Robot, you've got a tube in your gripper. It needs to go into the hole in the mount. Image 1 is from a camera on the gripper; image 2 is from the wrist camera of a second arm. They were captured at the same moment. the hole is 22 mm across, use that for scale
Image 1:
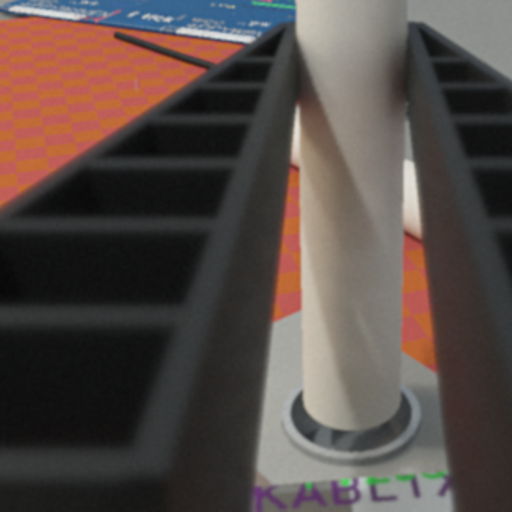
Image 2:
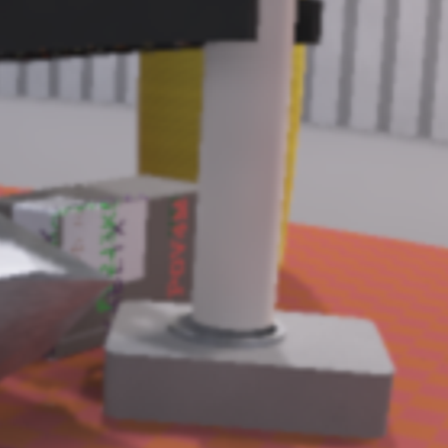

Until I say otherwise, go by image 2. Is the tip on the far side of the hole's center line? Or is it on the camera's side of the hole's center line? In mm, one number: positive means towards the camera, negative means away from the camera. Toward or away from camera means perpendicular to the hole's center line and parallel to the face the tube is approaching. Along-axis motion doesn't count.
1.0

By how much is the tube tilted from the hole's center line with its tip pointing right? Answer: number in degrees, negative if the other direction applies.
0.2

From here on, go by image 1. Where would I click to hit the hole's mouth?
(351, 410)

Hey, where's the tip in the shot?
(352, 398)

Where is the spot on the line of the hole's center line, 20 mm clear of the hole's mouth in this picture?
(351, 313)

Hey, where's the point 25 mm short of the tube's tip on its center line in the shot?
(352, 276)

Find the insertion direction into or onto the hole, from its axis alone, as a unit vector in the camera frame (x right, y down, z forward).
[0.00, 0.95, 0.32]

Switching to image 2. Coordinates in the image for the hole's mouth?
(227, 324)

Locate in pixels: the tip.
(232, 318)

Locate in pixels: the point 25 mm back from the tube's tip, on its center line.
(240, 201)

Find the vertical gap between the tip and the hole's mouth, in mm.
1.7

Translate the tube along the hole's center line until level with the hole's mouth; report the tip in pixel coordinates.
(231, 325)

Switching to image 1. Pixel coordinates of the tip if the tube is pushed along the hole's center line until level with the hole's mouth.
(352, 405)
